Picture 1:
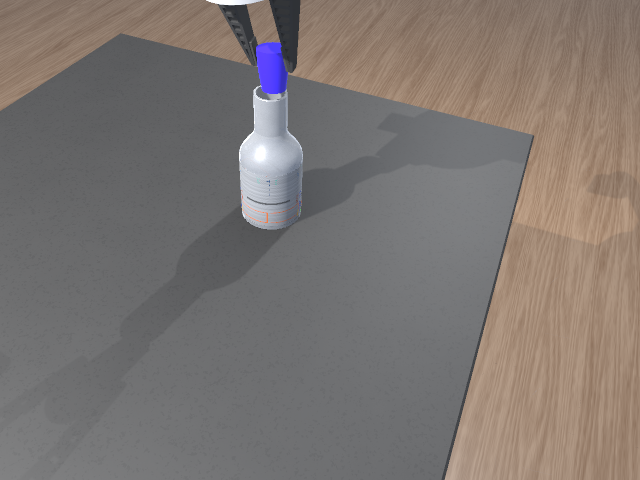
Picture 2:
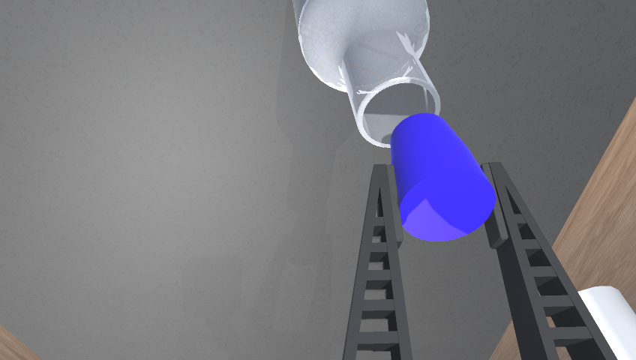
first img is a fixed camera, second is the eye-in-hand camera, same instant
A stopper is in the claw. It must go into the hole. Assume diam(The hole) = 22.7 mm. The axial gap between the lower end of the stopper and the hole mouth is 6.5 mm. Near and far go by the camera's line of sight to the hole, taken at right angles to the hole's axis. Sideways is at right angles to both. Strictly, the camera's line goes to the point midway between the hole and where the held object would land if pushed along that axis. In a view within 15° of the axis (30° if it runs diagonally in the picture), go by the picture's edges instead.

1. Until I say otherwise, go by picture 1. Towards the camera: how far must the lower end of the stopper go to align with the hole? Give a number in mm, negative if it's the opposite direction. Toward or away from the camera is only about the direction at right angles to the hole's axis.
-7
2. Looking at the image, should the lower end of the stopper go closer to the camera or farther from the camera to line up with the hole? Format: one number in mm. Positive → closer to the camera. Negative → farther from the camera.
-7
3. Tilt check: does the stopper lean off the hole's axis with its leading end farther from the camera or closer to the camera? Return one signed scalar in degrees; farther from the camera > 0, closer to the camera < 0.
-7
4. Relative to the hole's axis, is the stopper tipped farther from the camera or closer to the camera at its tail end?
Farther
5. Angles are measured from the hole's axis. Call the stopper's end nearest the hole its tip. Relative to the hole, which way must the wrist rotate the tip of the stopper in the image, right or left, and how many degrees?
Left, 2 degrees
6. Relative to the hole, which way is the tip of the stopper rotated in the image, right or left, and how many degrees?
Right, 2 degrees
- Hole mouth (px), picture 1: [270, 92]
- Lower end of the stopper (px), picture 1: [274, 89]
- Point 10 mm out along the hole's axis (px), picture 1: [270, 80]
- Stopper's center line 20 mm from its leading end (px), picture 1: [273, 63]
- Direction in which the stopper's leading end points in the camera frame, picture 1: [-0.01, 0.80, 0.60]
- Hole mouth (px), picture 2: [398, 115]
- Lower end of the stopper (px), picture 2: [419, 139]
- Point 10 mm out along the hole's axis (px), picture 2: [407, 135]
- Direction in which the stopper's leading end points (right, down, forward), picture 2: [-0.02, -0.63, 0.78]
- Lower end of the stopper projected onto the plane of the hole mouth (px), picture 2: [414, 126]
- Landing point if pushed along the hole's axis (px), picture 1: [274, 96]
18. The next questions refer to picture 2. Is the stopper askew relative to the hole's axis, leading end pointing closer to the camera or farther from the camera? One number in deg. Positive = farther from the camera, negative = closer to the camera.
7
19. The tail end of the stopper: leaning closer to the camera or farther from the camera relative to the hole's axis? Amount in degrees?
7° closer
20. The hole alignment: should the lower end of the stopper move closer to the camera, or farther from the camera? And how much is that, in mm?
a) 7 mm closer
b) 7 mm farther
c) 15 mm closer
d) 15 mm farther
a
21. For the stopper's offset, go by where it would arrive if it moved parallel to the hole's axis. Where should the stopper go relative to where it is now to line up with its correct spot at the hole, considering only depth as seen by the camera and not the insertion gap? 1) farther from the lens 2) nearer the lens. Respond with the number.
2
